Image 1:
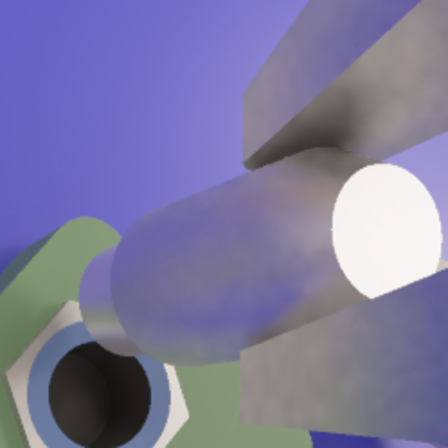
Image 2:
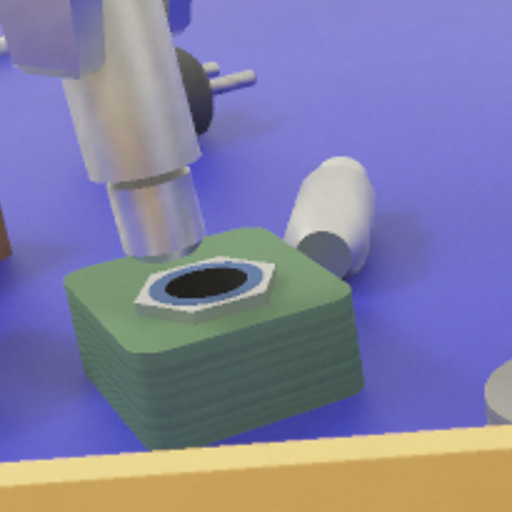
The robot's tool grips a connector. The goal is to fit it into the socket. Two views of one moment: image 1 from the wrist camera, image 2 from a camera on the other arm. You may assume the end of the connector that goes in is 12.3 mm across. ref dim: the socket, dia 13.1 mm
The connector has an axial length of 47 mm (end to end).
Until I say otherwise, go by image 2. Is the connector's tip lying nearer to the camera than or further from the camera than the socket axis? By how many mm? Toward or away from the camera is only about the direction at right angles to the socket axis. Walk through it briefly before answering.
Image 2: leading end at x=168, y=253, socket at x=206, y=282
Image 1: leading end at x=122, y=302, socket at x=100, y=395
Let g be the gap along the axis, d the offset away from image 2's camera, and s the offset to the right in image 2
s ≈ -4.8 mm
In image 2 it looks 5.4 mm out along the axis: 0.94 g + 0.35 d = 5.4
In image 1 it looks -9.8 mm across the axis (down is positive): 0.93 d + 0.38 s = -9.8
Solving: g = 8.9 mm, d = -8.6 mm
Answer: 8.6 mm nearer
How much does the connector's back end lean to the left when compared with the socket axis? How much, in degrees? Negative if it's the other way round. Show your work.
Leading end at x=168, y=253
30 mm back along its center line: x=117, y=60
If it were straight, that would be at x=130, y=60
The difference has a component of 13.1 px to the left
At about 7.24 px/mm, that's 13.1 / 7.24 = 1.8 mm
Its back end leans asin(1.8 / 30) = 3° that way, so its leading end points to the right
Answer: +3
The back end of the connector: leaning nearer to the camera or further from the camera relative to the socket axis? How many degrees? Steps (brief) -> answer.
Leading end at x=168, y=253
30 mm back along its center line: x=117, y=60
If it were straight, that would be at x=130, y=60
The difference has a component of 2.6 px further from the camera
At about 1.42 px/mm, that's 2.6 / 1.42 = 1.8 mm
Its back end leans asin(1.8 / 30) = 3° that way, so its leading end points nearer to the camera
Answer: 3° further
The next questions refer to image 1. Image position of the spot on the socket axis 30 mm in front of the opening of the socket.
x=209, y=375
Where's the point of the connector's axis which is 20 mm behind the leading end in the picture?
x=213, y=279
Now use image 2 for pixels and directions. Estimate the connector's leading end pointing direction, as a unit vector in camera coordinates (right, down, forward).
[0.14, 0.93, 0.35]
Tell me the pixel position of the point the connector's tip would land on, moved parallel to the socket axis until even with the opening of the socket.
x=178, y=307
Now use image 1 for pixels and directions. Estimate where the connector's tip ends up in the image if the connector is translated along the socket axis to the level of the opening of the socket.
x=94, y=312
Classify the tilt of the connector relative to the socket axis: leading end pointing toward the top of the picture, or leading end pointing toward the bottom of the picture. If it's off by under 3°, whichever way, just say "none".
none
